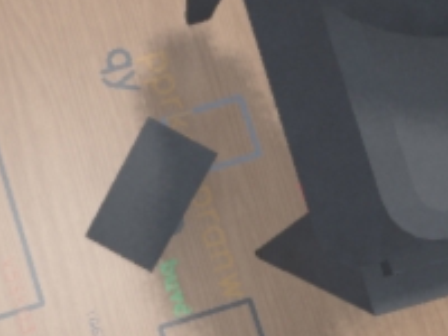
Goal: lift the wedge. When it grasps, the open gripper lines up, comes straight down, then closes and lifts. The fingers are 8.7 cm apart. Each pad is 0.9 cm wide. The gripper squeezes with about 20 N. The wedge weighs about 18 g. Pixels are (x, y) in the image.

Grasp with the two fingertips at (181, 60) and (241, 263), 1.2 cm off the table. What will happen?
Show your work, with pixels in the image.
Way in: clear.
The fingers overlap it by 0.9 cm from their tips.
They meet a corner or a slope.
That's too steep for friction to hold.
Answer: It slips out as the fingers close.
